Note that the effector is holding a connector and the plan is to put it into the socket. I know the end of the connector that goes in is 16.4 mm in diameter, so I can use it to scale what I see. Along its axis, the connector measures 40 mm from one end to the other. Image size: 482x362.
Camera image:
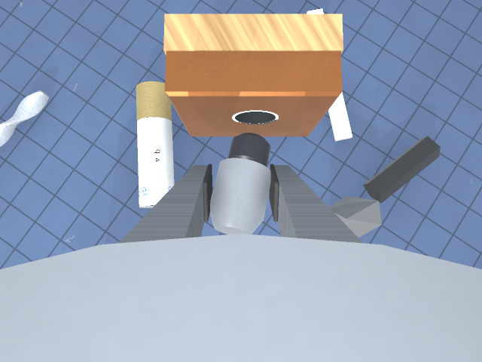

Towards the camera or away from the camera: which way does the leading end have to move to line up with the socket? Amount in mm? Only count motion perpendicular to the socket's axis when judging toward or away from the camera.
4 mm towards
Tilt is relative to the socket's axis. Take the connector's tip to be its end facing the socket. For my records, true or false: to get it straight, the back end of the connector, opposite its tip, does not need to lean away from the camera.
False
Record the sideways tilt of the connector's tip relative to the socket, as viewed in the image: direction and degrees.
Right, 11.3°
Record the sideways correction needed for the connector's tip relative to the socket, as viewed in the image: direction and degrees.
Left, 11.3°
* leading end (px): [252, 139]
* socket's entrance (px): [255, 117]
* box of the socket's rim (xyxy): [235, 111, 275, 123]
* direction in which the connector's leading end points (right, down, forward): [0.20, -0.92, 0.34]
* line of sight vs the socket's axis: 73.0°
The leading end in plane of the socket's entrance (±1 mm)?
no
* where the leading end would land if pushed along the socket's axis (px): [252, 120]
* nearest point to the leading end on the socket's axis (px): [255, 137]
